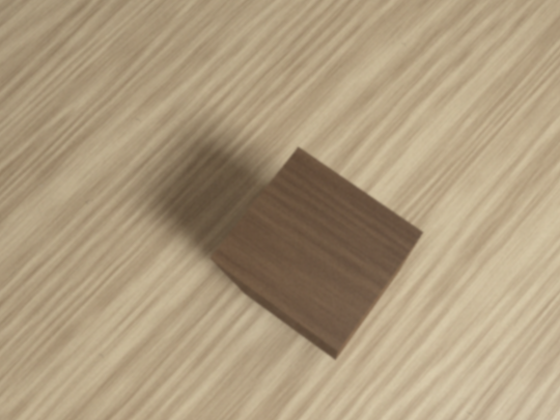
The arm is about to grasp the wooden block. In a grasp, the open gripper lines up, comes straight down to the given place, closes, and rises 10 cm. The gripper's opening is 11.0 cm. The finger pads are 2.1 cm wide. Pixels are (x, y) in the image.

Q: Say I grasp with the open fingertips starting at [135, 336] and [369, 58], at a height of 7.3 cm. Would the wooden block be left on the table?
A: Yes.
